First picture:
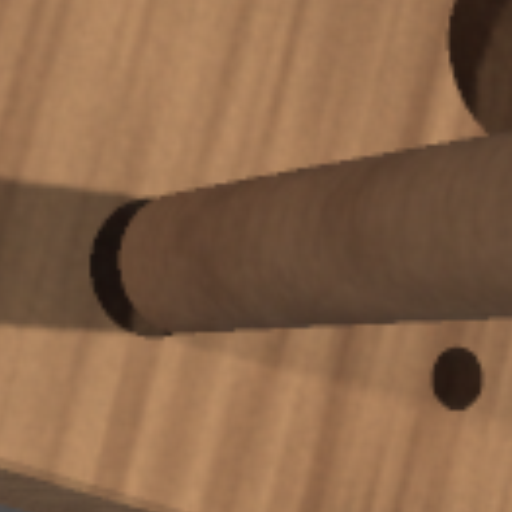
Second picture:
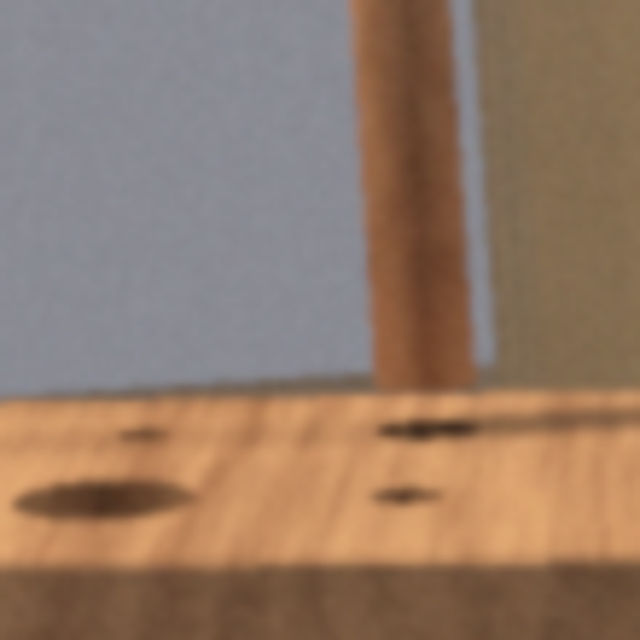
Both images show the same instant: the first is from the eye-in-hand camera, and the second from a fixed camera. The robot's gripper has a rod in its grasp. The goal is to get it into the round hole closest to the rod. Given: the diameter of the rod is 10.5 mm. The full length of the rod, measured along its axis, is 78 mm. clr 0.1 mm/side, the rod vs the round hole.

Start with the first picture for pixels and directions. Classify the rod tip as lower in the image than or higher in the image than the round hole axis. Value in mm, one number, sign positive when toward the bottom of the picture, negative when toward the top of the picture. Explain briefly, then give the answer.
Tip at (183, 263), round hole at (153, 267)
Gap along the axis ≈ 4.8 mm
Pushed straight in, it lands at (153, 266)
Its miss has a component of 1.1 px toward the top of the picture
Scale that way ≈ 13.02 px/mm
Offset = 1.1 / 13.02 = 0.1 mm
Final answer: -0.1
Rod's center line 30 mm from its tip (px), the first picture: (416, 235)
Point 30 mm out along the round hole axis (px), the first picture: (371, 242)
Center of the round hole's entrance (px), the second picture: (428, 429)
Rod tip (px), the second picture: (425, 383)
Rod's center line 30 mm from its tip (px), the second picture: (406, 94)
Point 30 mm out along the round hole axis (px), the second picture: (409, 140)
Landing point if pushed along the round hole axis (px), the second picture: (428, 429)
